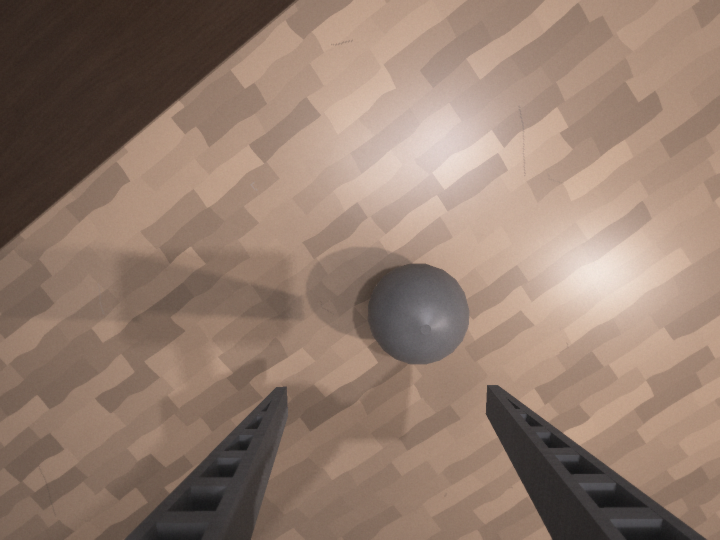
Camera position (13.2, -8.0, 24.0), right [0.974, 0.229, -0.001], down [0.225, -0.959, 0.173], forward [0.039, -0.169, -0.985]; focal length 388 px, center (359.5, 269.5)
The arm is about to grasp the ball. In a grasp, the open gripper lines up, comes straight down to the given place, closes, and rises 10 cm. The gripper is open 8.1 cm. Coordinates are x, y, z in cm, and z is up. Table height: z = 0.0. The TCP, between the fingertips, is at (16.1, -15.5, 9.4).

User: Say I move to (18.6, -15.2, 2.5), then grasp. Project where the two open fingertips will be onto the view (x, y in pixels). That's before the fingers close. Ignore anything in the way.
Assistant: (352, 345) and (491, 344)

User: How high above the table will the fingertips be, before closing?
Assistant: 2.5 cm

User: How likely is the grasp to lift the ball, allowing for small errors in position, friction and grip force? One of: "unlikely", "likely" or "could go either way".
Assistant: could go either way
